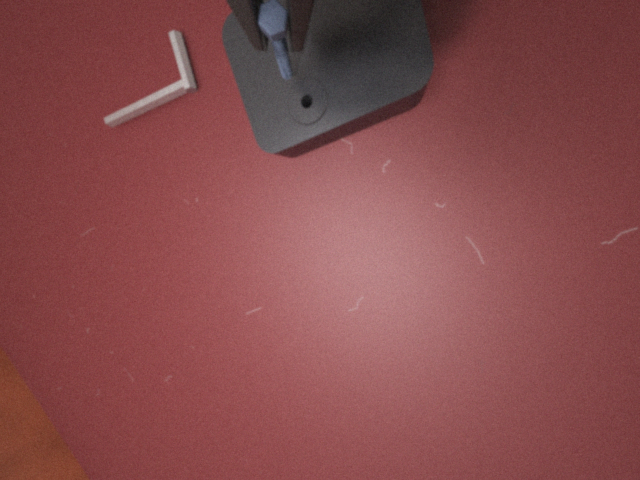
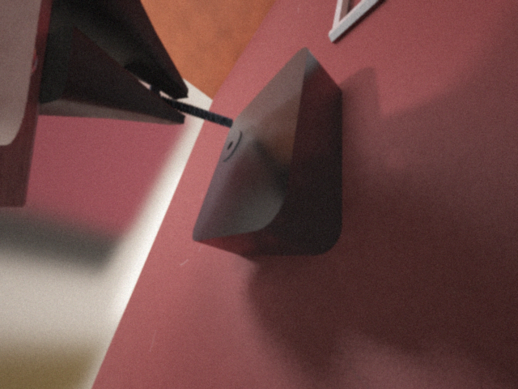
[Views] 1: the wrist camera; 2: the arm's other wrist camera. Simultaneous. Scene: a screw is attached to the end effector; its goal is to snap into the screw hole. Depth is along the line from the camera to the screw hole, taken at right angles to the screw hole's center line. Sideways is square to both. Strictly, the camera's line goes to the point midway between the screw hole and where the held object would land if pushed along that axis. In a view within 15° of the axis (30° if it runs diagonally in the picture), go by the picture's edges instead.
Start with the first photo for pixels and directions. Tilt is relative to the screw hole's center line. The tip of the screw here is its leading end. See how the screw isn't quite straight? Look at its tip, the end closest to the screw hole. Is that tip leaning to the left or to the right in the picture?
Left
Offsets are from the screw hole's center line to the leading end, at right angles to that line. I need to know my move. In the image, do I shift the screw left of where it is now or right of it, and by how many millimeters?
Right of it, 6.4 mm
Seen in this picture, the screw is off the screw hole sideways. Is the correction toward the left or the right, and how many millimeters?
Toward the right, 6.4 mm
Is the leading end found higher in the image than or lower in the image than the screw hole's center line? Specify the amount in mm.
higher, 9.5 mm
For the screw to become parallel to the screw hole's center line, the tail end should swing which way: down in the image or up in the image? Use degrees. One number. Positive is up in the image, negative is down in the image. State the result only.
0
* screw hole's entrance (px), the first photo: (306, 101)
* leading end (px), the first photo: (287, 73)
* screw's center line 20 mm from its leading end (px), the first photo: (280, 47)
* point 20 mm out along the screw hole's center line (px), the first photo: (288, 84)
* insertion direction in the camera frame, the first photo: [0.29, -0.23, 0.93]
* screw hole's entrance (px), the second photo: (230, 145)
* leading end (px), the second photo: (231, 123)
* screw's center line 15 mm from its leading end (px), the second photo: (201, 113)
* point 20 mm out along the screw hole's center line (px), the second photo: (196, 123)
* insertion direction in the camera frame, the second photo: [0.77, 0.42, 0.48]
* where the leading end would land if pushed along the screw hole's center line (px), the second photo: (242, 131)
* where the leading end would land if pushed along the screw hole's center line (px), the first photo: (293, 79)
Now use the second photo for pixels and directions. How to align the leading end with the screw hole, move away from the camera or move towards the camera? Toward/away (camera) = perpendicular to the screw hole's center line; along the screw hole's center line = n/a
away
